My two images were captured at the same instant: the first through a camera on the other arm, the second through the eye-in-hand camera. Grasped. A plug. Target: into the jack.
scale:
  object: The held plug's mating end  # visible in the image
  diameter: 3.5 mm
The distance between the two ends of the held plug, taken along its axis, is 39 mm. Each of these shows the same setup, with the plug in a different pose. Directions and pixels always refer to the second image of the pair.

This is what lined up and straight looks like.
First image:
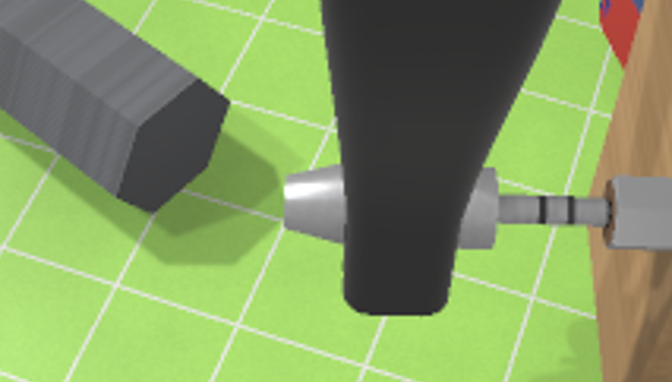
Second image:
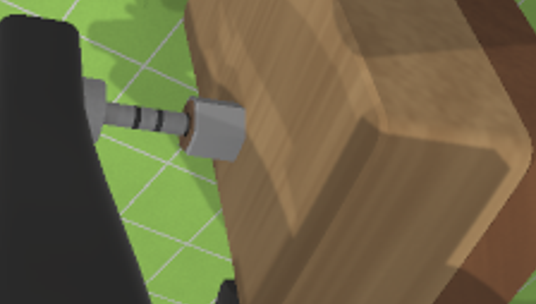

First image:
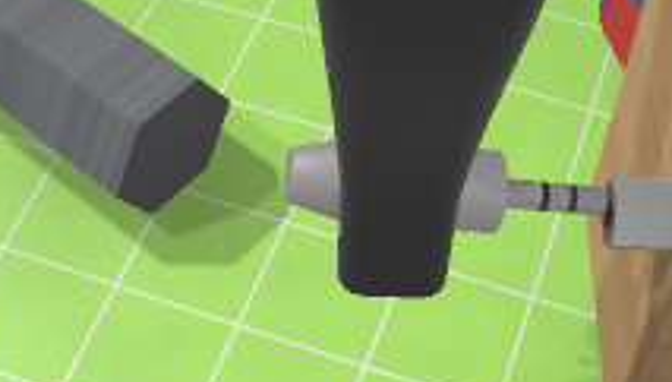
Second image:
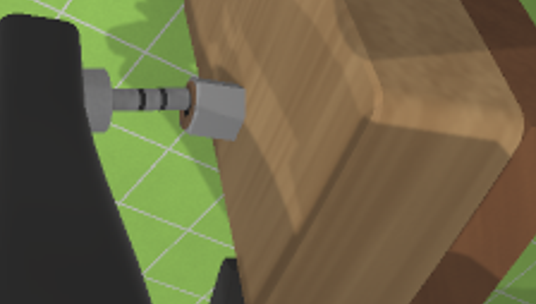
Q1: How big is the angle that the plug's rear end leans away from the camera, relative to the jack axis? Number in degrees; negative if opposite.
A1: -5

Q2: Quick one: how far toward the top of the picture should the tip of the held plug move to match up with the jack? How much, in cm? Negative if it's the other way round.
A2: -0.10

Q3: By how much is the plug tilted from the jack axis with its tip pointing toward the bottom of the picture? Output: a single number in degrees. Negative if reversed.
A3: -9

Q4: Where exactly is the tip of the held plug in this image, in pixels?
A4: (188, 98)

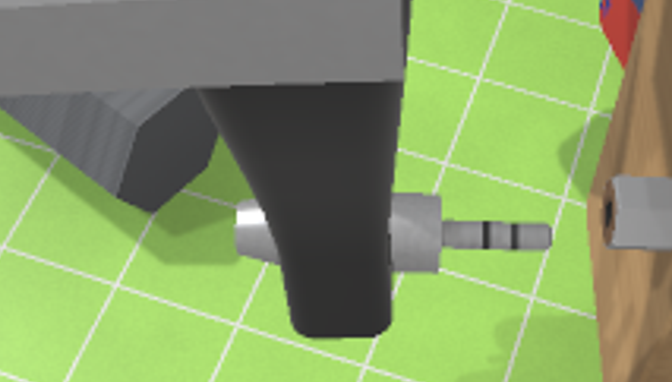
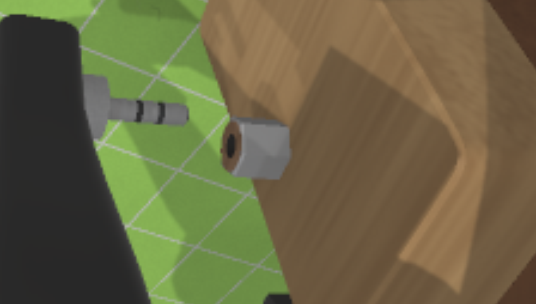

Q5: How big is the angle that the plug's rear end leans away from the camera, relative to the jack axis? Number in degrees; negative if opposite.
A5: 0

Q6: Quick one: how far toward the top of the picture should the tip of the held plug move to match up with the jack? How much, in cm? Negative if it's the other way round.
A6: -0.42

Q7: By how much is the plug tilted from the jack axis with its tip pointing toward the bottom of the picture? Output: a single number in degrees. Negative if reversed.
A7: 0

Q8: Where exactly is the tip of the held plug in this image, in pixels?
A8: (186, 115)
